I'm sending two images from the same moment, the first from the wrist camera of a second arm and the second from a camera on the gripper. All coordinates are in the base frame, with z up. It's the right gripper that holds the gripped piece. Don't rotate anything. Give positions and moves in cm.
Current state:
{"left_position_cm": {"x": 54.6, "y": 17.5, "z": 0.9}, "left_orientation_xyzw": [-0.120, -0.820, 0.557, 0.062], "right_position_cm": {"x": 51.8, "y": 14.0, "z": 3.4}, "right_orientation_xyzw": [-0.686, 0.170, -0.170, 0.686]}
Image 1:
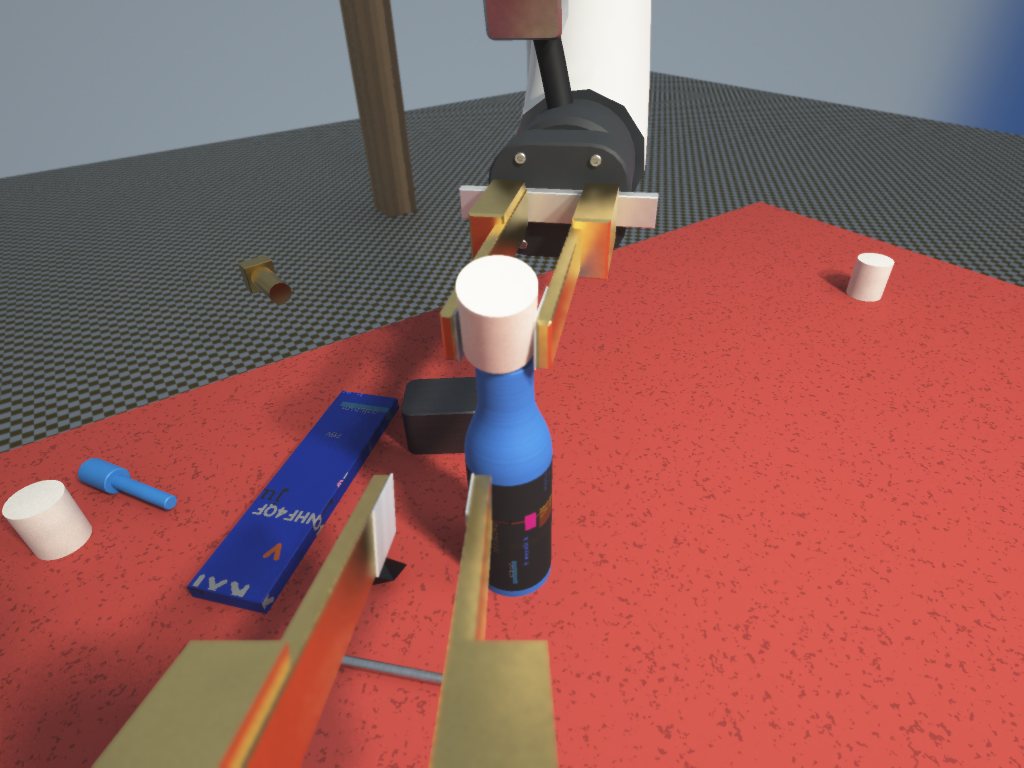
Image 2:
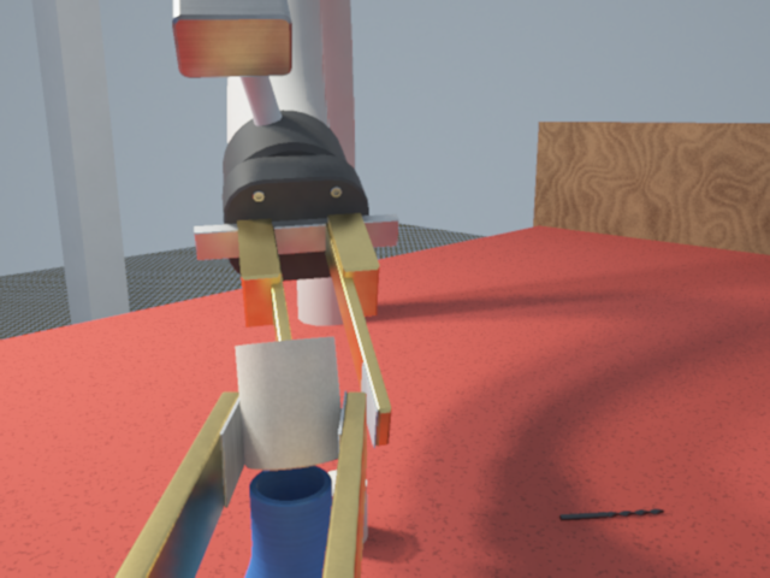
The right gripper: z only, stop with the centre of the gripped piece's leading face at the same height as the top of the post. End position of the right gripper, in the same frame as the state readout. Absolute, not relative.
{"x": 51.8, "y": 14.0, "z": 2.9}

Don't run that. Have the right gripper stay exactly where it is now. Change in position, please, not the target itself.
{"x": 0.0, "y": 0.0, "z": 0.0}
